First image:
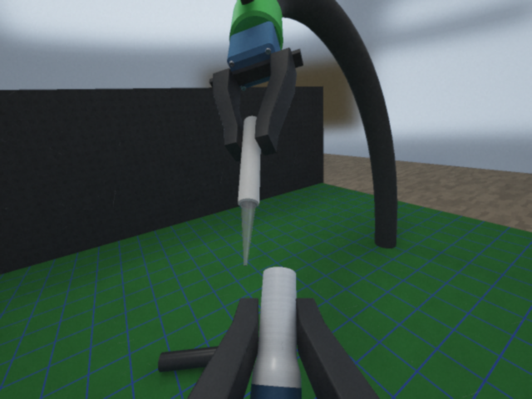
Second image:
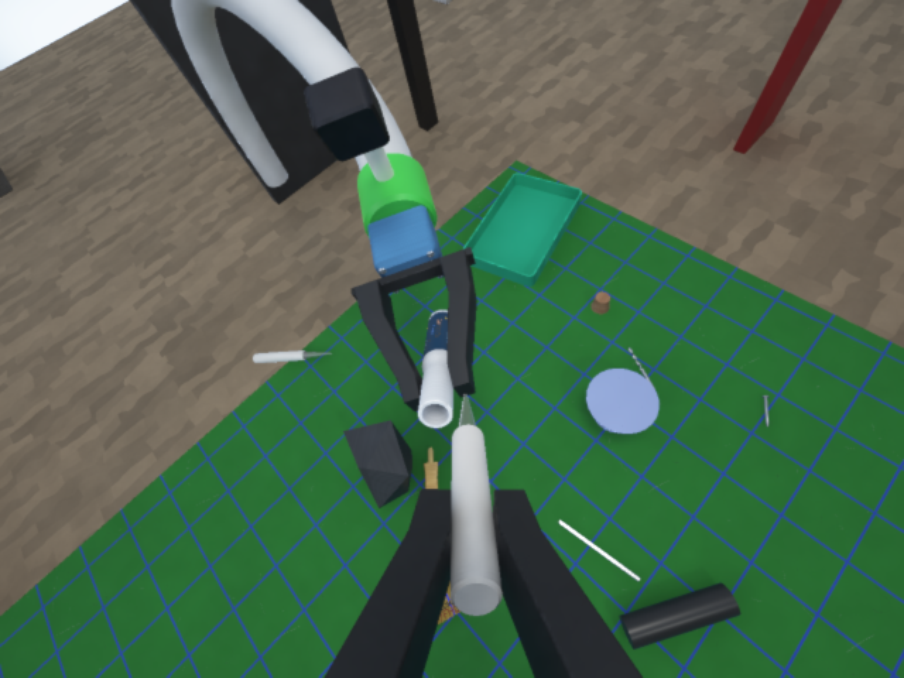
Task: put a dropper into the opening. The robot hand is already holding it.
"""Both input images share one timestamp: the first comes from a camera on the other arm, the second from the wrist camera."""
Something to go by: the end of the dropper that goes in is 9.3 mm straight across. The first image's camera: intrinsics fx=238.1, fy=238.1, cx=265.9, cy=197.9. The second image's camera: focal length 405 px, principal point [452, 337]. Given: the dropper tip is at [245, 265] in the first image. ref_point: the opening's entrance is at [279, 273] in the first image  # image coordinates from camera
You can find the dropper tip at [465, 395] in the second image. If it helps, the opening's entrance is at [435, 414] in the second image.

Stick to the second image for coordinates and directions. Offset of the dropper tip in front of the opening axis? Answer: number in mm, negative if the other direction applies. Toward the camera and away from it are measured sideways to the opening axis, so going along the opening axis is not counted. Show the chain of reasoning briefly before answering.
The second image: tip at [465, 395], opening at [435, 414]
The first image: tip at [245, 265], opening at [279, 273]
Let g be the gap along the axis, d the offset away from the second image's camera, and s the offset to the right in the second image
s ≈ 15.5 mm
In the second image it looks -10.9 mm out along the axis: 0.63 g + 0.78 d - 0.04 s = -10.9
In the first image it looks 3.0 mm out along the axis: 0.94 g - 0.32 d - 0.11 s = 3.0
Solving: g = 0.4 mm, d = -13.5 mm
So: 13.5

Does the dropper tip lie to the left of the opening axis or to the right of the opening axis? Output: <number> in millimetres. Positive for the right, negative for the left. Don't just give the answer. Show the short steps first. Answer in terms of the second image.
Tip at [465, 395], opening at [435, 414]
Gap along the axis ≈ 0.4 mm
Pushed straight in, it lands at [465, 395]
Its miss has a component of 29.6 px to the right
Scale that way ≈ 1.91 px/mm
Offset = 29.6 / 1.91 = 15.5 mm
So: 15.5

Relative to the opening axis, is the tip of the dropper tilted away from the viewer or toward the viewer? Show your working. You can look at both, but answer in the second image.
Tip at [465, 395]
50 mm back along its center line: [468, 454]
If it were straight, that would be at [467, 468]
The difference has a component of 13.5 px toward the viewer
At about 1.85 px/mm, that's 13.5 / 1.85 = 7.3 mm
Its tail end leans asin(7.3 / 50) = 8° that way, so its tip points away from the viewer
So: away

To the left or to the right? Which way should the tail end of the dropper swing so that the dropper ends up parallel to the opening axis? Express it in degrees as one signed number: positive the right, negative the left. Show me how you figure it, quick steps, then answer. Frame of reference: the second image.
Tip at [465, 395]
50 mm back along its center line: [468, 454]
If it were straight, that would be at [467, 468]
The difference has a component of 0.6 px to the right
At about 2.49 px/mm, that's 0.6 / 2.49 = 0.2 mm
Its tail end leans asin(0.2 / 50) = 0° that way
So: 0
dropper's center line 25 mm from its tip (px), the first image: [247, 223]
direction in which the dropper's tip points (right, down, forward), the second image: [0.01, -0.33, 0.94]
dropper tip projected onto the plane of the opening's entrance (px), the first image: [245, 266]

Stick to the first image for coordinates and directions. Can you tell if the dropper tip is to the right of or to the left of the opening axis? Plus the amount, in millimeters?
19.5 mm left
